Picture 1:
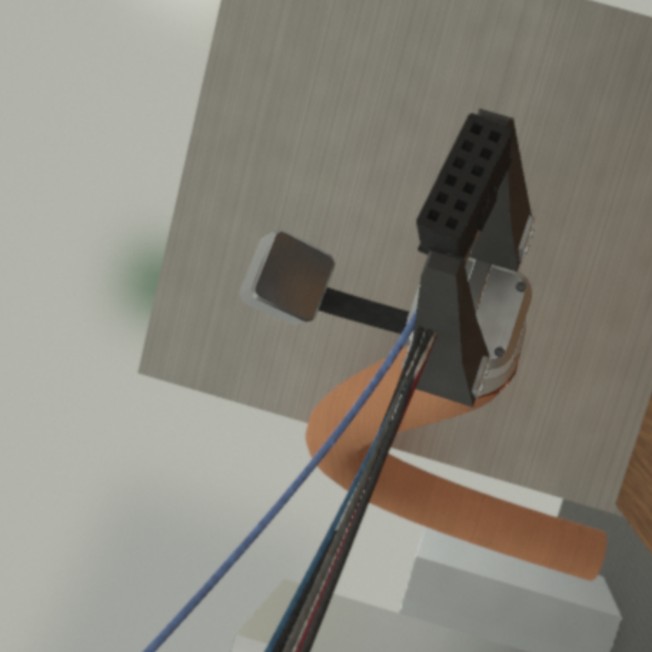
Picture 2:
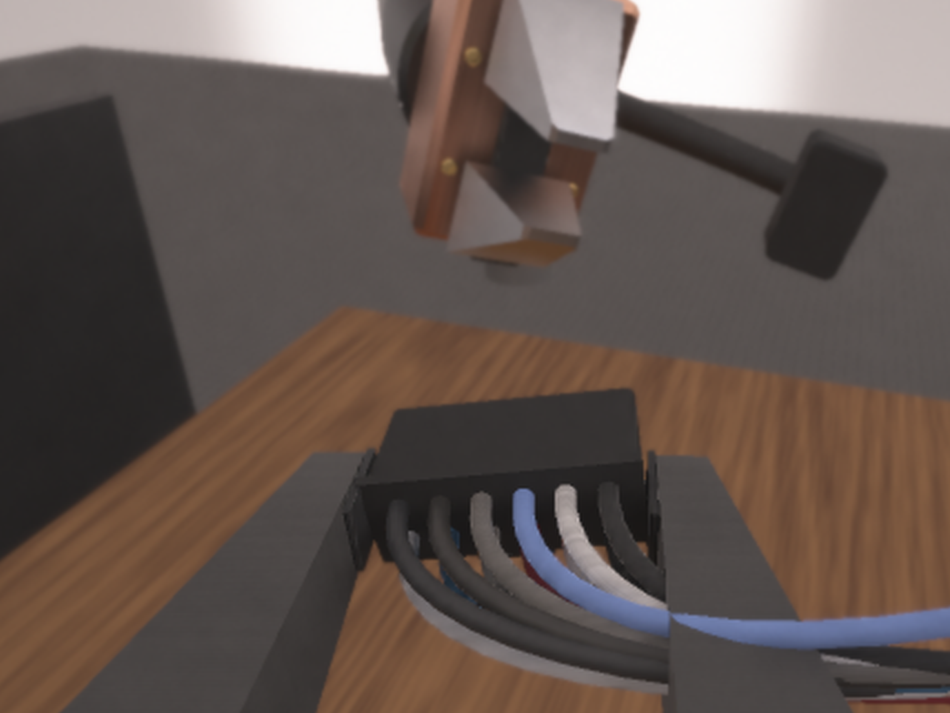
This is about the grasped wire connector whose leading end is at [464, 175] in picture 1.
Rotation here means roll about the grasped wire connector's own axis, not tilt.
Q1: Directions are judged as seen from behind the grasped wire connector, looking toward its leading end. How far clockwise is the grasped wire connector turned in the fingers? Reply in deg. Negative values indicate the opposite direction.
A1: -7
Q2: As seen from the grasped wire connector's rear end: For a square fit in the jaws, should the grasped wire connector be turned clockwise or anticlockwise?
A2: clockwise
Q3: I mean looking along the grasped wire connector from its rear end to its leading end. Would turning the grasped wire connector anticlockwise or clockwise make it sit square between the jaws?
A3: clockwise
